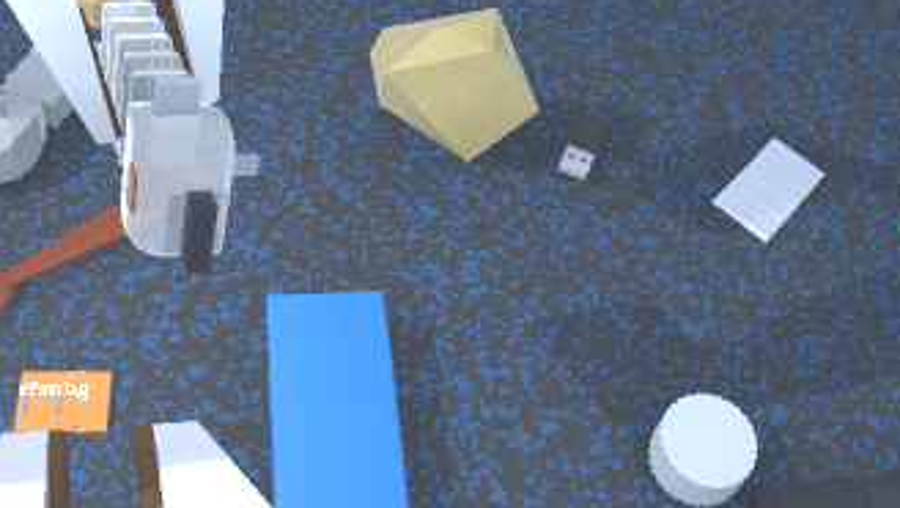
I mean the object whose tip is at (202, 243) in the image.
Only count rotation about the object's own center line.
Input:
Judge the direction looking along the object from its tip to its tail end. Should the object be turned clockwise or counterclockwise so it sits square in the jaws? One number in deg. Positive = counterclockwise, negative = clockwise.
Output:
17
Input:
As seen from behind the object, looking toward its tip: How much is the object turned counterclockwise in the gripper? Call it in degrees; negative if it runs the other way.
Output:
17
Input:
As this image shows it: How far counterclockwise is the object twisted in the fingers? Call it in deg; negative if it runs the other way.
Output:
-17
